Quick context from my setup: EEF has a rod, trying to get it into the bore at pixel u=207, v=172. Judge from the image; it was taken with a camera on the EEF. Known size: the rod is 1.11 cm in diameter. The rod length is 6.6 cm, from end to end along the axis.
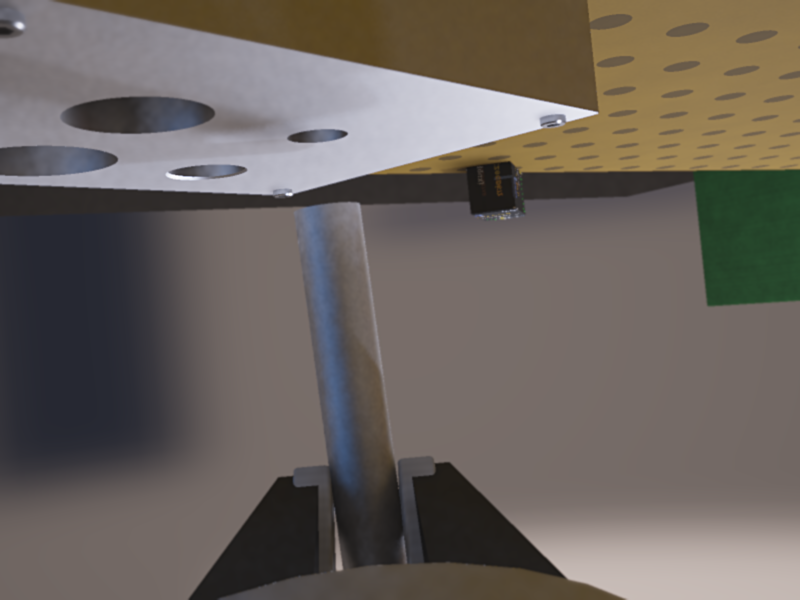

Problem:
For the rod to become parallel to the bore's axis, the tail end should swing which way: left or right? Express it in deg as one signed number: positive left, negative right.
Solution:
2
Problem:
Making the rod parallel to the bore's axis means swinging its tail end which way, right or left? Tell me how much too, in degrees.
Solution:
2° left
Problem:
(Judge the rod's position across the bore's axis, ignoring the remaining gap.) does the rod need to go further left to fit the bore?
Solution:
yes
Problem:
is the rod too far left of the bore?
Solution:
no
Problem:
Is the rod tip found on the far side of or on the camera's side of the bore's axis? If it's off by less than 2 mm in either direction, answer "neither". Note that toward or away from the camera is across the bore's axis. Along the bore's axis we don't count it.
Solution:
camera's side
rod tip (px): [326, 208]
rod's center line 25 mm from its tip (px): [347, 355]
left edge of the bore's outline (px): [168, 175]
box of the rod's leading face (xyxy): [294, 202, 359, 214]
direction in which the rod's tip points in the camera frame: [-0.14, -0.99, 0.01]
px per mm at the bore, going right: 5.5
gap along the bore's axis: 11.0 mm
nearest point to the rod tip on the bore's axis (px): [212, 230]
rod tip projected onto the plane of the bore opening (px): [320, 143]
